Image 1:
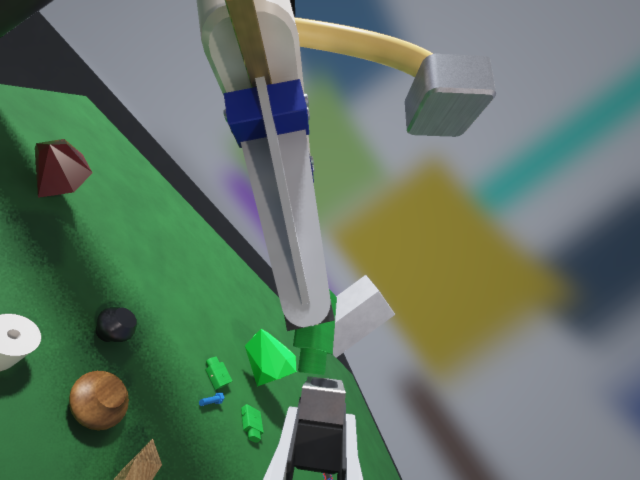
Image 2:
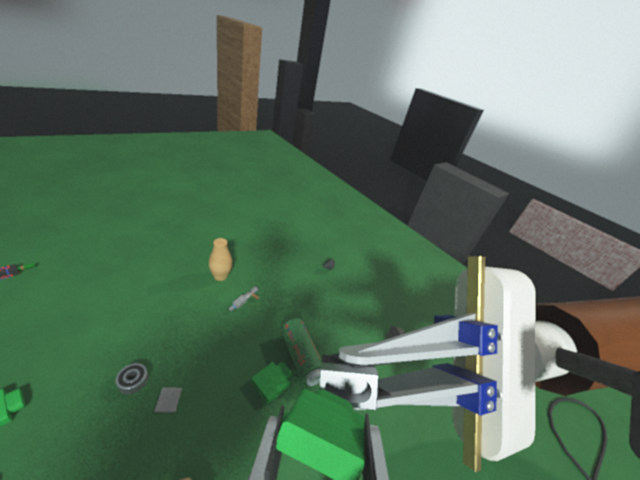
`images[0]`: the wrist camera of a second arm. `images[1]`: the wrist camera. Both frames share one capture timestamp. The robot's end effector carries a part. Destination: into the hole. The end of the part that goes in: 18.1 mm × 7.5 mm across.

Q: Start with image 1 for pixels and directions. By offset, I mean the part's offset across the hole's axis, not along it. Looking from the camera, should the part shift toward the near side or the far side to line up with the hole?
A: Near side
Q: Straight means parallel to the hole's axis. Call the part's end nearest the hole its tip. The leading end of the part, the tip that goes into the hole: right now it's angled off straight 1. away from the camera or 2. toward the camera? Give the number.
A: 2
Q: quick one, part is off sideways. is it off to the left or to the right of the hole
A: to the left
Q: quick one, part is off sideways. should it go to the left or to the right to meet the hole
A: to the right
